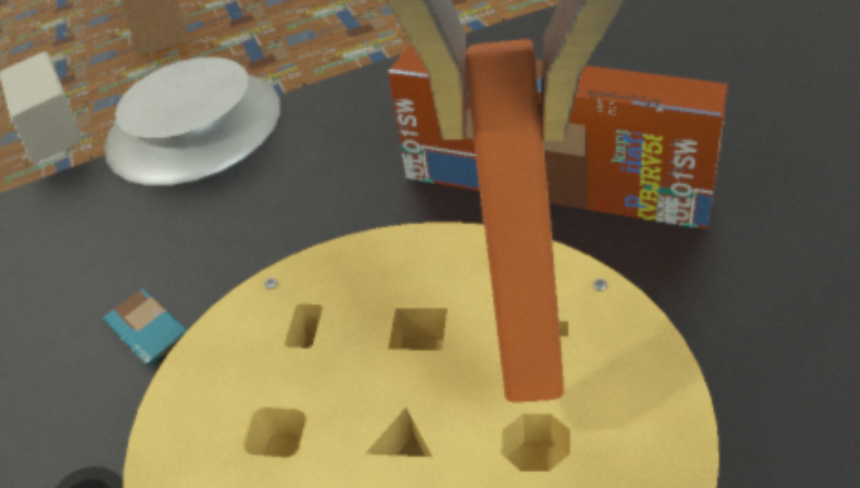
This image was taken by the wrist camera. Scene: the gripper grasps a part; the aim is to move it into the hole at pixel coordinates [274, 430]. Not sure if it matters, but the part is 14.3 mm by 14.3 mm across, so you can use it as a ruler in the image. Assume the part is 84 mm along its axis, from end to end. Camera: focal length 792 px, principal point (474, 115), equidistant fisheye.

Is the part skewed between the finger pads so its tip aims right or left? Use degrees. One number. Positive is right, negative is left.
7

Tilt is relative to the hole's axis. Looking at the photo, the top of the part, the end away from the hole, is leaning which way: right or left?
right

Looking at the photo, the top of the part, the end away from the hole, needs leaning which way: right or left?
left

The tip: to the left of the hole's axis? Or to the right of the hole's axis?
Right

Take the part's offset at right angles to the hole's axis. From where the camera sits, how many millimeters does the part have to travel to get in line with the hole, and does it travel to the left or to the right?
67.9 mm, to the left

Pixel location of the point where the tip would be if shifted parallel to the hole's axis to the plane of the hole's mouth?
(536, 420)

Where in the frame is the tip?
(534, 386)

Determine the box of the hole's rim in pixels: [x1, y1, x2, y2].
[241, 405, 307, 457]

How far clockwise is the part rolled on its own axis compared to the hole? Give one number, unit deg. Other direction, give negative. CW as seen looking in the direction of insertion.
-2

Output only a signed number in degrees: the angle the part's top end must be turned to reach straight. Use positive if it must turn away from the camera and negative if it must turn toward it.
-21

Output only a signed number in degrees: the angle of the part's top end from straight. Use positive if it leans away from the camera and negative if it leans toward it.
21

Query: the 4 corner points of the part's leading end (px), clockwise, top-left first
(509, 373), (560, 369), (561, 399), (507, 403)

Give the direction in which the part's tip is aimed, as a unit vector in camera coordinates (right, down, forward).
[0.11, 0.96, 0.25]
